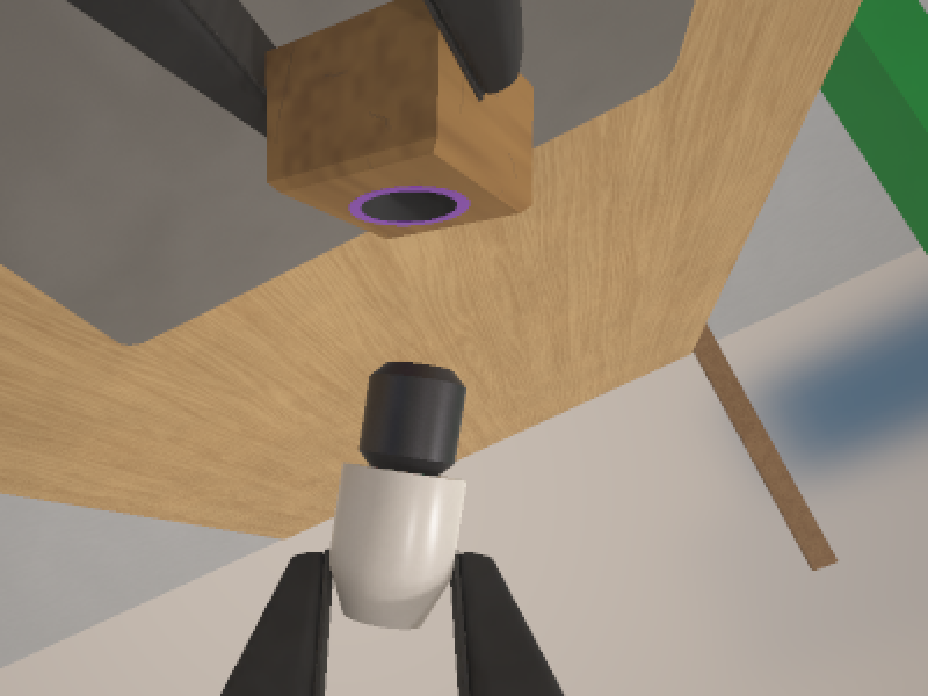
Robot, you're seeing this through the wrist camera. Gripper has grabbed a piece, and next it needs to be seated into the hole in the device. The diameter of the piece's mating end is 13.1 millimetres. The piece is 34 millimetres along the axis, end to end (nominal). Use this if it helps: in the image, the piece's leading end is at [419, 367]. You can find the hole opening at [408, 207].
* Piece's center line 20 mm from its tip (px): [397, 515]
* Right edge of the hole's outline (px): [457, 205]
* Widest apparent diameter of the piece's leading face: 68 px
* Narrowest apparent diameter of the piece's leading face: 9 px
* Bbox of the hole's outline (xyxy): [360, 190, 457, 222]
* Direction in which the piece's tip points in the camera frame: [0.14, -0.99, -0.06]
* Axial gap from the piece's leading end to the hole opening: 24 mm
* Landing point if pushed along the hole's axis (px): [420, 184]
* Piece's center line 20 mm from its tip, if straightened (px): [419, 517]
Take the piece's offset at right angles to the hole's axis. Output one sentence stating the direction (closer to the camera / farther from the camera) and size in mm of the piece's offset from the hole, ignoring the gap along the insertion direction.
The piece is 9 mm closer to the camera.
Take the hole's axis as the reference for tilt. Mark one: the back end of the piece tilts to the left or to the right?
left
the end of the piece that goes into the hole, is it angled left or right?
right
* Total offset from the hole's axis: 9 mm
